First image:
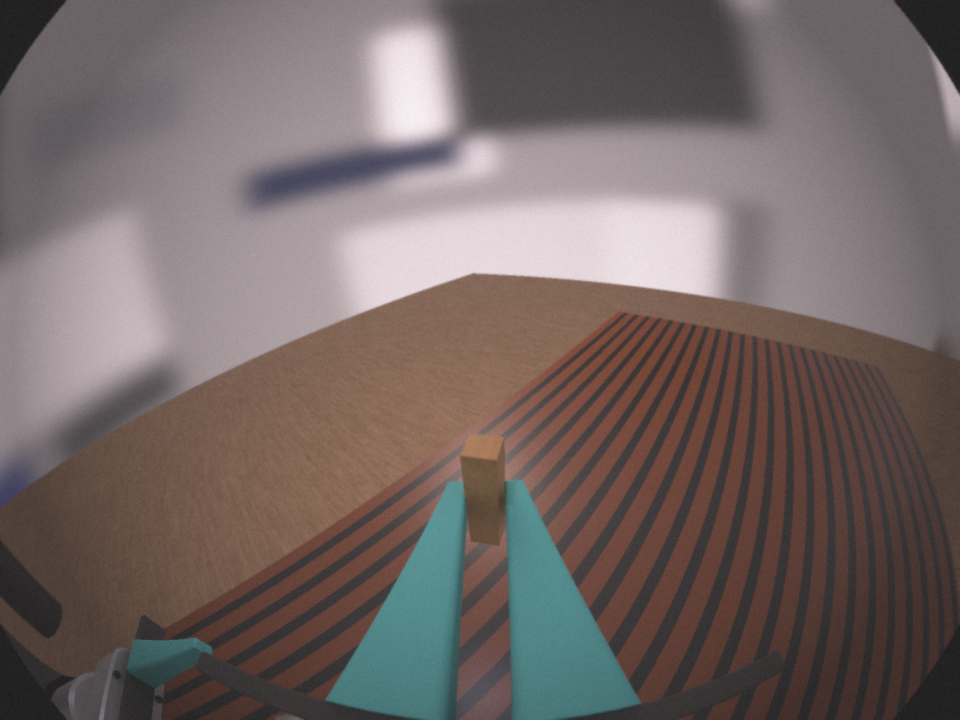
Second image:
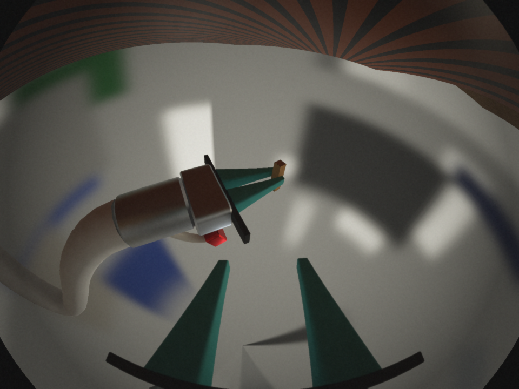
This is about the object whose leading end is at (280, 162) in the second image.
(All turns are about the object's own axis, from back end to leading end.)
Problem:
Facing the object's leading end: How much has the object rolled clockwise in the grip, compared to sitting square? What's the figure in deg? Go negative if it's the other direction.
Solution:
-13
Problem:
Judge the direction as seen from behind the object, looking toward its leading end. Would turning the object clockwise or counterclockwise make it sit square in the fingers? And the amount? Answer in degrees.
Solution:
Counterclockwise, 13°
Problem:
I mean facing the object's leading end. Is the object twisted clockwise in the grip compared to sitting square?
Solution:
No
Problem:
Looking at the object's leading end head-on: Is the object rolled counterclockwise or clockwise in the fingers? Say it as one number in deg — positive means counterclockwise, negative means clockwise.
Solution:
13
